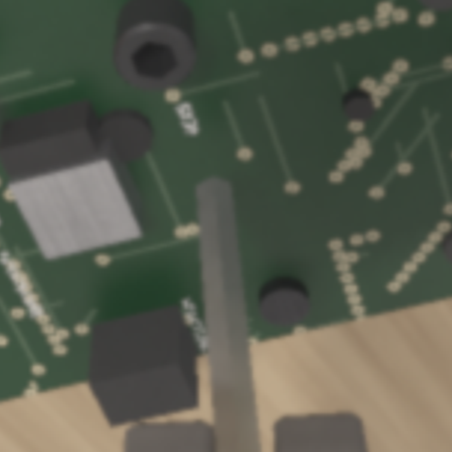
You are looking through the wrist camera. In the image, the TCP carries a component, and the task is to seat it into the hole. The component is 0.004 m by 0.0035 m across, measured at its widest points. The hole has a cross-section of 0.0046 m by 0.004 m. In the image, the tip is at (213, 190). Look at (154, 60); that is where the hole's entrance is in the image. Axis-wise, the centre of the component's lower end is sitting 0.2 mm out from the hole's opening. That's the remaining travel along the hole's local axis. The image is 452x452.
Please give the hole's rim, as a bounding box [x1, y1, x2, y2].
[131, 41, 177, 78]
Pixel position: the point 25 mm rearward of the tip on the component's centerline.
(236, 428)
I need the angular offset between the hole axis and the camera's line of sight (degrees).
37°
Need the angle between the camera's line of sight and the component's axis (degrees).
44°
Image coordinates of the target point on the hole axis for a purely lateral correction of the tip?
(154, 61)
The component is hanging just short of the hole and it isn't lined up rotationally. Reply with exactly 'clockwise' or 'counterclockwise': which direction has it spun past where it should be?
clockwise
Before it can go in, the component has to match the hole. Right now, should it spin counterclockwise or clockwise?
counterclockwise
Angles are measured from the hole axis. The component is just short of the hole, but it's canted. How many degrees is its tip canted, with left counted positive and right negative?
+2°
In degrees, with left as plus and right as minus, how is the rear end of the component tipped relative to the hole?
-2°
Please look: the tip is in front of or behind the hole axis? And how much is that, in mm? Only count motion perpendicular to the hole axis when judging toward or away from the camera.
Behind, 15.9 mm
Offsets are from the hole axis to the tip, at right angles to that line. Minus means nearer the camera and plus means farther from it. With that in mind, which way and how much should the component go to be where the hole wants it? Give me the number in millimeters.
-15.9 mm
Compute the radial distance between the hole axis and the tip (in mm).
16.9 mm
